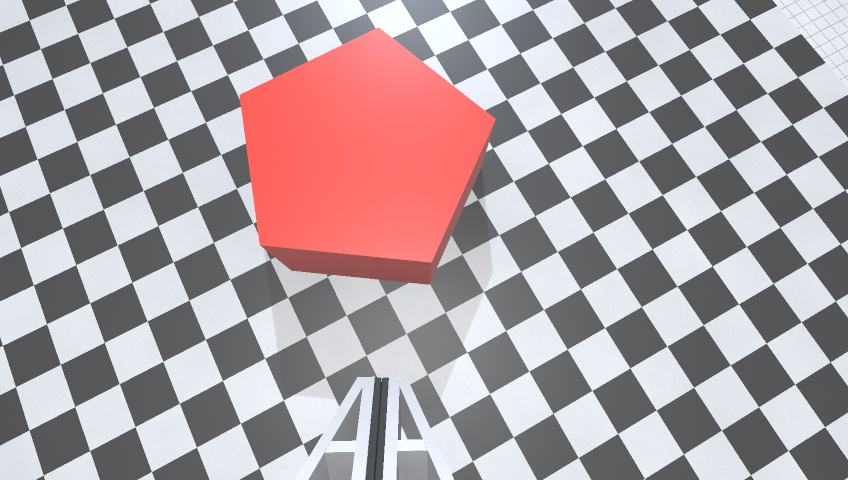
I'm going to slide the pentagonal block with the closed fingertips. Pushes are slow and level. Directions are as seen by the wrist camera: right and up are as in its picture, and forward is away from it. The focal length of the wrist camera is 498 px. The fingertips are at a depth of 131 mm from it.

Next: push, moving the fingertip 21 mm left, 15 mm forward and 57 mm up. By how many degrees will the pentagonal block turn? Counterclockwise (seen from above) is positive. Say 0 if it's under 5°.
-15

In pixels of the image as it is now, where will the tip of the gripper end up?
(315, 186)

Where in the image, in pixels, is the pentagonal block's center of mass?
(367, 169)
